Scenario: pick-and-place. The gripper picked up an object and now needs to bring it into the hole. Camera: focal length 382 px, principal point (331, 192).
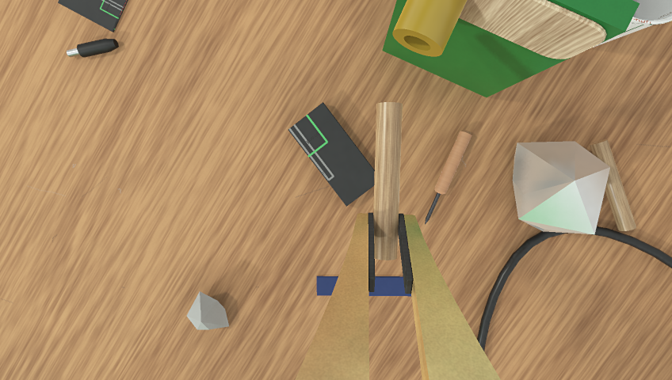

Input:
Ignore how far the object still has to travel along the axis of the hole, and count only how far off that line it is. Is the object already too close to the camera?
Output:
Yes

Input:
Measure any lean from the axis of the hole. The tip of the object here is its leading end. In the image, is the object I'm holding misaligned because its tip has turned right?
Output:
No

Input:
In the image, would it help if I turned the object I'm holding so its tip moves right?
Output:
Yes
